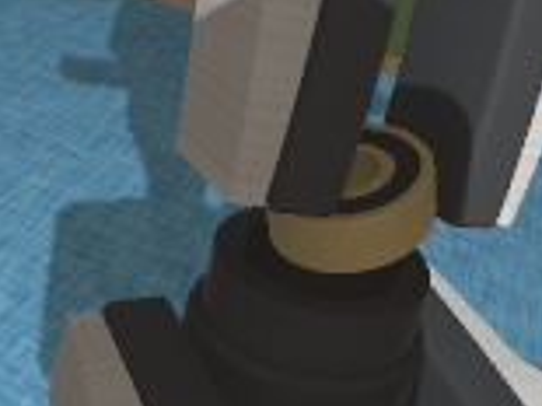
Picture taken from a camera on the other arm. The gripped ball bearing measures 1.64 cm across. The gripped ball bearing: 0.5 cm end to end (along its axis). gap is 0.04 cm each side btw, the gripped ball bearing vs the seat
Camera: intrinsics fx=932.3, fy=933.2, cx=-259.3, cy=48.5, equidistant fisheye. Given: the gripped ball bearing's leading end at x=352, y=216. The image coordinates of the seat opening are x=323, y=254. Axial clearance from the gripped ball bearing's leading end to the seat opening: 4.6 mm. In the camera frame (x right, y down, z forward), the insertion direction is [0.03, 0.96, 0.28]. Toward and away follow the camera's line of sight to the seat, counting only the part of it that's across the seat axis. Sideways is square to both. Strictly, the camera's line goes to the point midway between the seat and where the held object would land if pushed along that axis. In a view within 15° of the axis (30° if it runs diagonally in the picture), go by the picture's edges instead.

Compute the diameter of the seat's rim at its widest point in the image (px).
169 px
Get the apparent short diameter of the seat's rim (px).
80 px
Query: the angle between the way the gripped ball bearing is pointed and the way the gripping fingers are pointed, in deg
29 degrees
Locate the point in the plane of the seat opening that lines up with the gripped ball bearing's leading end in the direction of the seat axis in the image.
x=341, y=260
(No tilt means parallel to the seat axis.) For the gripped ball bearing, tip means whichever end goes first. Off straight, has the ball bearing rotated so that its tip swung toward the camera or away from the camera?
Away from the camera
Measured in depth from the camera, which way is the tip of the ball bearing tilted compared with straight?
Away from the camera
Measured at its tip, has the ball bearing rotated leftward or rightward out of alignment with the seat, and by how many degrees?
Rightward, 16°
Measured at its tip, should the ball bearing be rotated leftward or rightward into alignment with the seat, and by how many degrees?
Leftward, 16°
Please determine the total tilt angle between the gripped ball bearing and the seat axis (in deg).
21 degrees
